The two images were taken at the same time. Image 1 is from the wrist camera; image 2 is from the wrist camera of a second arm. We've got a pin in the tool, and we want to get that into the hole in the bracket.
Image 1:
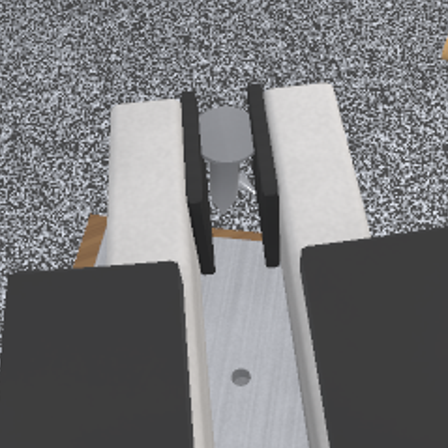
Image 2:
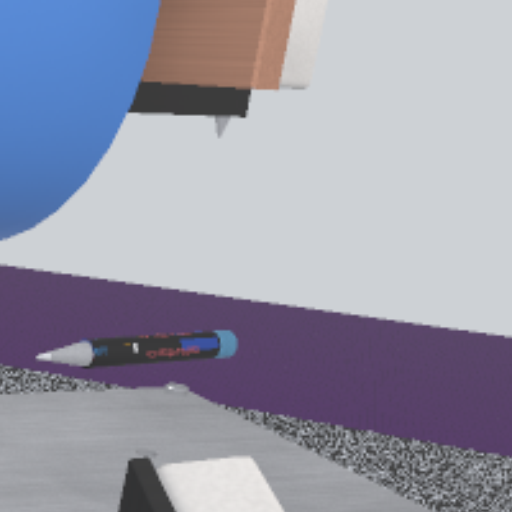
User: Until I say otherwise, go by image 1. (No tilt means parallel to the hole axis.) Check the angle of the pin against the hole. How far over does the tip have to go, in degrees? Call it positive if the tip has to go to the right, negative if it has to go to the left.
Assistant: +4°
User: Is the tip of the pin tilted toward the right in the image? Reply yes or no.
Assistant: no
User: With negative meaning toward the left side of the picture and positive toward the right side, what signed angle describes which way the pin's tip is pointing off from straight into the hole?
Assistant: -4°
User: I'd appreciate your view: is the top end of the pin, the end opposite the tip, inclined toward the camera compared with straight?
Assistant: Yes
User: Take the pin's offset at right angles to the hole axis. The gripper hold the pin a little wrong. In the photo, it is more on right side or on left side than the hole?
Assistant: Right side
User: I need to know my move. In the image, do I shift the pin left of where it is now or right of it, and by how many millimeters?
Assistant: Left of it, 1.3 mm
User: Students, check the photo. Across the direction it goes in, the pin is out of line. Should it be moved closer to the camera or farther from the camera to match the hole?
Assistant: Closer
